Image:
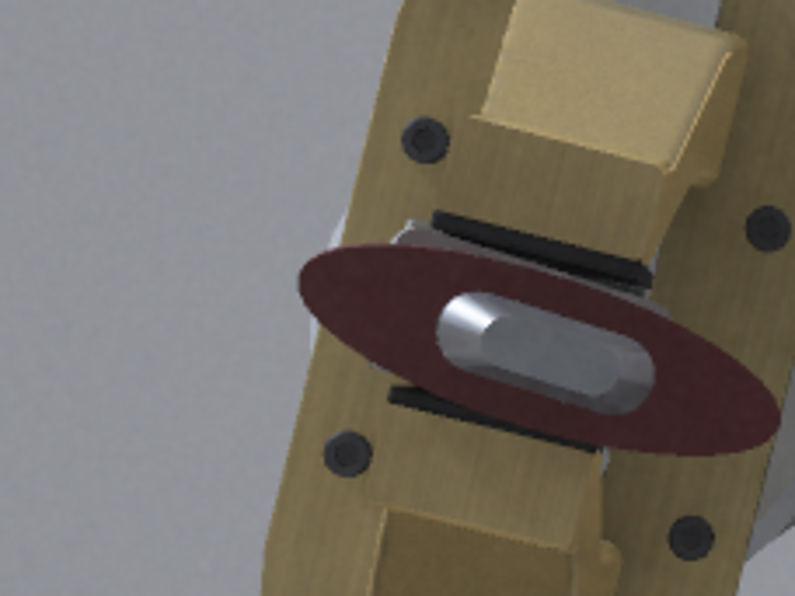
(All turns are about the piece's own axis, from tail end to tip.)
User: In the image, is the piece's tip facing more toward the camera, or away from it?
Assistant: Toward
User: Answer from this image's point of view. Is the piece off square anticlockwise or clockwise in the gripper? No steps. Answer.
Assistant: Clockwise
